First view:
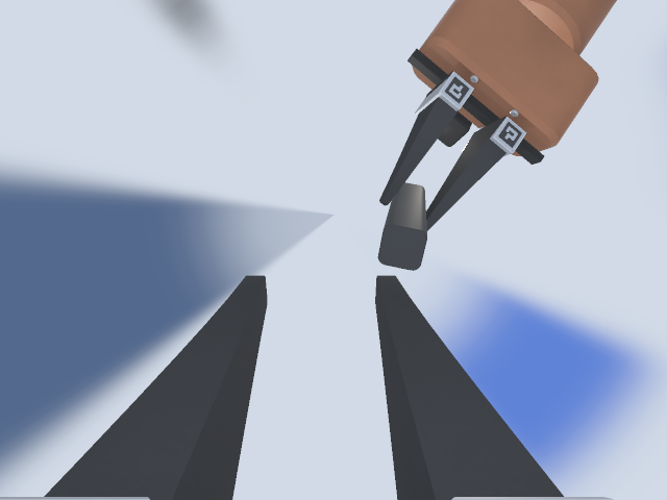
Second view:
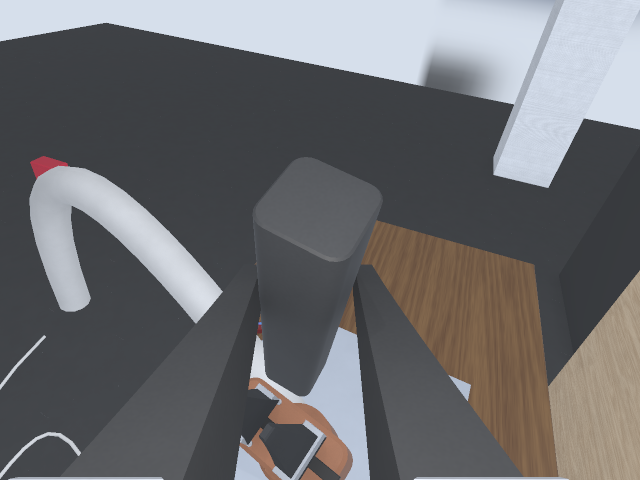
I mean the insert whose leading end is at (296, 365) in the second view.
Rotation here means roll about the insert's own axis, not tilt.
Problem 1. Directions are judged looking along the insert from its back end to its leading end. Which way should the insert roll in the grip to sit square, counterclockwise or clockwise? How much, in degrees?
28 degrees counterclockwise
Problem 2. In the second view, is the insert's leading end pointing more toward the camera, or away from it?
away
